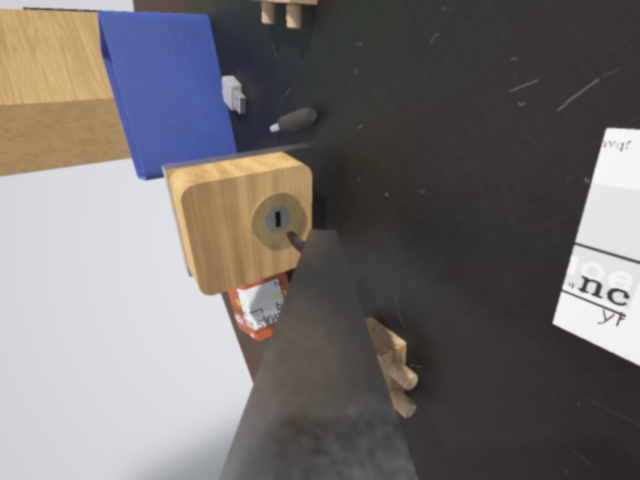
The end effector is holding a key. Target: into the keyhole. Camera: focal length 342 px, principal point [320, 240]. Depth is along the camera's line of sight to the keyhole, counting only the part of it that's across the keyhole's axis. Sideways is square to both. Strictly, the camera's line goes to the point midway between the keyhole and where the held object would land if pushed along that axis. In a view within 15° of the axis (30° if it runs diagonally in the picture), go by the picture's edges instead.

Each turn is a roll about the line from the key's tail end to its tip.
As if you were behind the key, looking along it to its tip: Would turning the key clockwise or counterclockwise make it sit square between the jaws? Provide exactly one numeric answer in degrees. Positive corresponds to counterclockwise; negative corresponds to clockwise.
-13

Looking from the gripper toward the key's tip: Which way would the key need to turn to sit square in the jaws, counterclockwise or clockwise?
Clockwise
